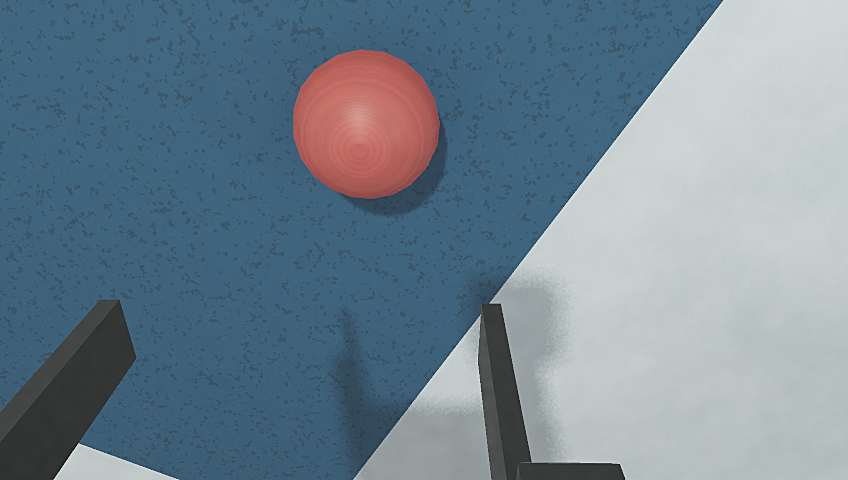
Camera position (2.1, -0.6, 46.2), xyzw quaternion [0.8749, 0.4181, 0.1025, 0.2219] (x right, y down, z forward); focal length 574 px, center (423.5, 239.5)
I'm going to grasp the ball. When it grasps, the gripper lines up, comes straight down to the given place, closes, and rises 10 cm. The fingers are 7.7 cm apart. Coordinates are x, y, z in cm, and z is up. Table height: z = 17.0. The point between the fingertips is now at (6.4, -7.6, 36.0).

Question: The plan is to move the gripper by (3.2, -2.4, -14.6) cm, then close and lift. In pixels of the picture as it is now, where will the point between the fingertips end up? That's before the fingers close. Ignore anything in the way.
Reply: (374, 209)

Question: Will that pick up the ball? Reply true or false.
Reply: false

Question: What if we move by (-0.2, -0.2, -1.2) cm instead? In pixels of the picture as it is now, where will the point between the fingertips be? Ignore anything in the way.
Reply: (304, 296)

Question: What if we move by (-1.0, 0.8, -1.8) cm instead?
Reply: (314, 240)

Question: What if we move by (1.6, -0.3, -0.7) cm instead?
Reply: (345, 359)

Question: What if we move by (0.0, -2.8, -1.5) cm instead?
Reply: (238, 348)
